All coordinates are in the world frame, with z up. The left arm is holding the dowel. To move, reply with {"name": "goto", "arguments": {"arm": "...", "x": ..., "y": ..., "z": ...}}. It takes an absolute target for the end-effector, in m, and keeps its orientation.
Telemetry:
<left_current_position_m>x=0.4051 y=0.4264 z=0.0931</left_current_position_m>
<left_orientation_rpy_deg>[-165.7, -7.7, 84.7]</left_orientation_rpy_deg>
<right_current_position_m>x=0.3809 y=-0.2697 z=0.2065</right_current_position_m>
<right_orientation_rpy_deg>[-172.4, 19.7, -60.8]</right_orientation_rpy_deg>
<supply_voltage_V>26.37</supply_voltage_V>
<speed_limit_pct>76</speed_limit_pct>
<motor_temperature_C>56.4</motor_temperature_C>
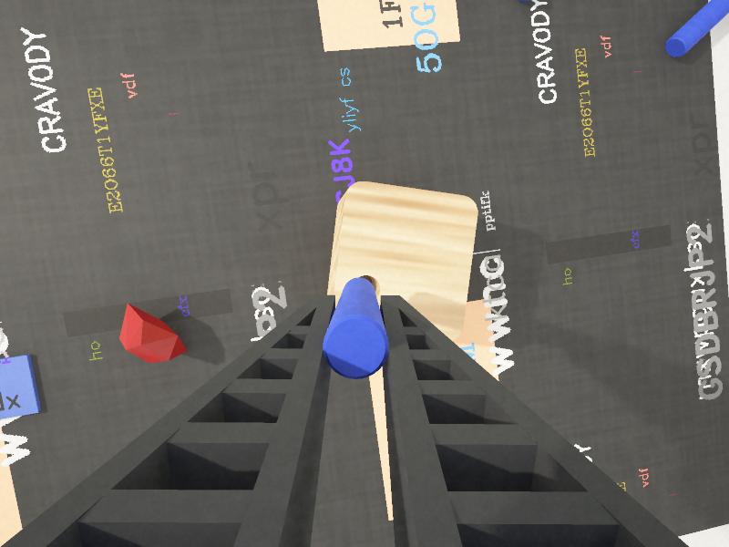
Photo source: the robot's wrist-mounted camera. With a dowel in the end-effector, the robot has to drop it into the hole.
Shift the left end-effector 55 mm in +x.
{"name": "goto", "arguments": {"arm": "left", "x": 0.4601, "y": 0.4264, "z": 0.0931}}
